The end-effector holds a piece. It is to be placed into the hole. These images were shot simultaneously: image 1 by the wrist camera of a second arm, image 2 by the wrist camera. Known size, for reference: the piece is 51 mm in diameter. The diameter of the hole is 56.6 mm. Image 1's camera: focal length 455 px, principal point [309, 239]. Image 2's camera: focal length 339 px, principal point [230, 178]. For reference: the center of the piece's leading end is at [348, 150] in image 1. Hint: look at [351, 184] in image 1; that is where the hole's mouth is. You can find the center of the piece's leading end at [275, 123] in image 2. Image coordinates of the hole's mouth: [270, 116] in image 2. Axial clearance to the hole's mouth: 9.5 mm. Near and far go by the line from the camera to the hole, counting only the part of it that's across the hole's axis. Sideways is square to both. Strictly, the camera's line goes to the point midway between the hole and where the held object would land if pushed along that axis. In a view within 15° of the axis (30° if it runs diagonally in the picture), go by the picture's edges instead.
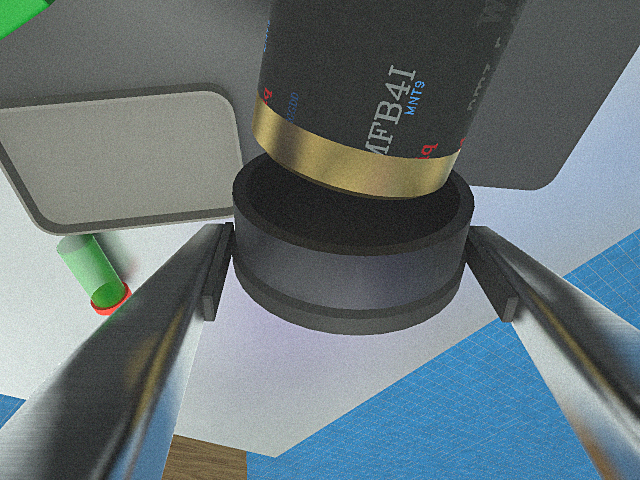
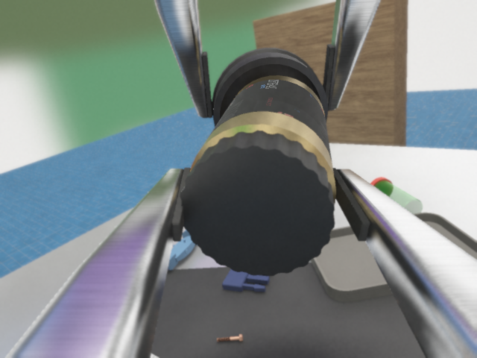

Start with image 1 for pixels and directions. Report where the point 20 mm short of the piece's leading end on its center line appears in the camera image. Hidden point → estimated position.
[372, 72]
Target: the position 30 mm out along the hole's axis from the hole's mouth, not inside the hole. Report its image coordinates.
[361, 69]
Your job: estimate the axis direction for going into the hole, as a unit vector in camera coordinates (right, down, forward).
[-0.02, 0.82, 0.57]
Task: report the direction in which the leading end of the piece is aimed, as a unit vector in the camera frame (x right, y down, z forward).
[-0.22, 0.80, 0.56]
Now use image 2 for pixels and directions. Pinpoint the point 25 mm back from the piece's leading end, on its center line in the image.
[271, 141]
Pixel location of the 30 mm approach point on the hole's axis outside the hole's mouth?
[278, 137]
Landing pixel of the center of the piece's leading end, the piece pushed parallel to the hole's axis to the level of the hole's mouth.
[273, 117]
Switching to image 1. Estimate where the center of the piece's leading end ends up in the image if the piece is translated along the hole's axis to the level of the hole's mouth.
[346, 183]
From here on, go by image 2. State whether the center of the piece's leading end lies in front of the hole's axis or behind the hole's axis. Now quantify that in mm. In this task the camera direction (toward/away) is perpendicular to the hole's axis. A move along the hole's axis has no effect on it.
1.1 mm behind
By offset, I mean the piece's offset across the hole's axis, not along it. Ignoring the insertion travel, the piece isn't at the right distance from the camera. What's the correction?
Bring it closer to the camera.
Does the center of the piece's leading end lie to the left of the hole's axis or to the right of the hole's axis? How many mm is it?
1.2 mm right
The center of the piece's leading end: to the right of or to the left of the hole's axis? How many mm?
1.2 mm right
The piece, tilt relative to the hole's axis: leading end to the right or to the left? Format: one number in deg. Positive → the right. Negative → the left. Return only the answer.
11
